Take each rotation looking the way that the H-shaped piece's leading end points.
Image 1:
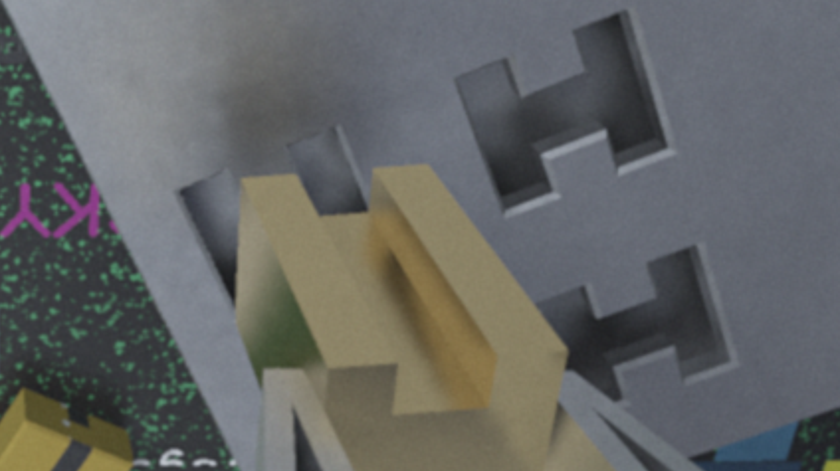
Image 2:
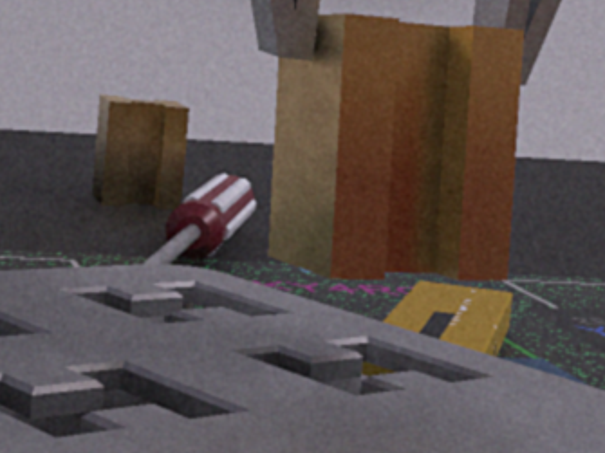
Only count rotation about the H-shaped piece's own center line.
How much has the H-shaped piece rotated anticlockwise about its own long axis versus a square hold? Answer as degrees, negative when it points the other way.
4
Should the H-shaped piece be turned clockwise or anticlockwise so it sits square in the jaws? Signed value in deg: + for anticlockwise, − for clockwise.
-4
